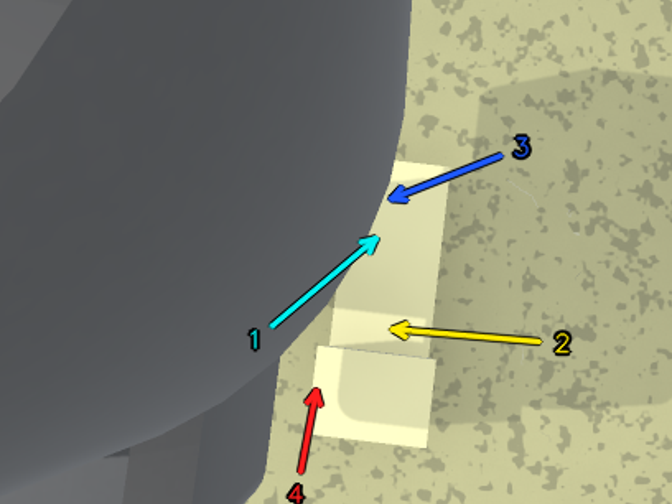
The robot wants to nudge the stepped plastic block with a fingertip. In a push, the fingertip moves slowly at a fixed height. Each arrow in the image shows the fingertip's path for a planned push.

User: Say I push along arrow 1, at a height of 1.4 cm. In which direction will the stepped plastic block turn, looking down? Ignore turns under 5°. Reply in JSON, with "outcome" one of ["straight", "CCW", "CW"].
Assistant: {"outcome": "CW"}
